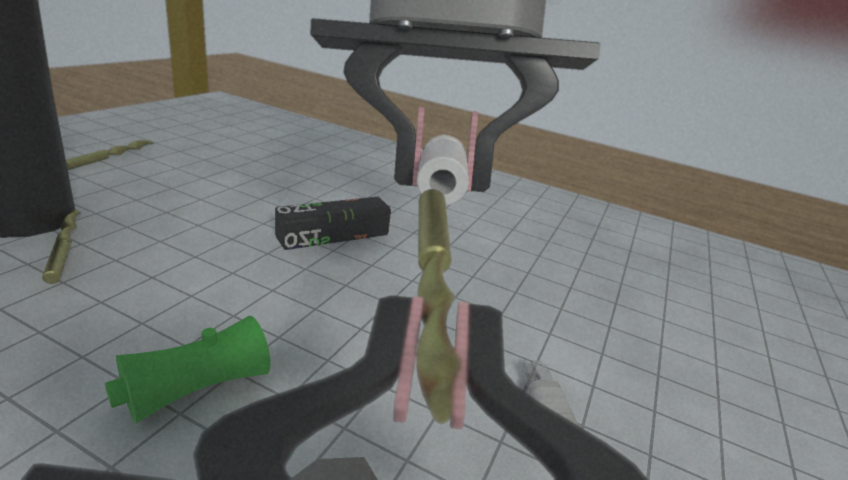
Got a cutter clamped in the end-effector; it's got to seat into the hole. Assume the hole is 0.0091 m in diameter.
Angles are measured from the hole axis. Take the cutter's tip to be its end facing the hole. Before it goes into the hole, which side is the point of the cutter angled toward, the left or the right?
It's angled toward the left.
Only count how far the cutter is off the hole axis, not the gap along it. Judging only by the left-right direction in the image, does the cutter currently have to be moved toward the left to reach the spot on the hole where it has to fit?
No
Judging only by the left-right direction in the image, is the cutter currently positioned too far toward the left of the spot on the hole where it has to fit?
Yes
